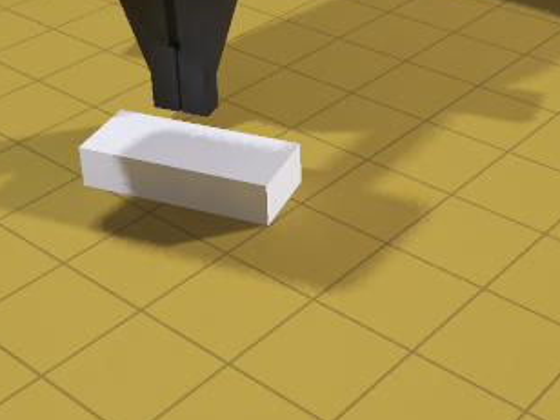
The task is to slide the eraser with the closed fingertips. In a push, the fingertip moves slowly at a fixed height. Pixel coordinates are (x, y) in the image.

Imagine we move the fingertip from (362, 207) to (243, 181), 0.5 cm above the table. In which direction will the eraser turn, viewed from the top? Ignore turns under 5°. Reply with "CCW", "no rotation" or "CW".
no rotation
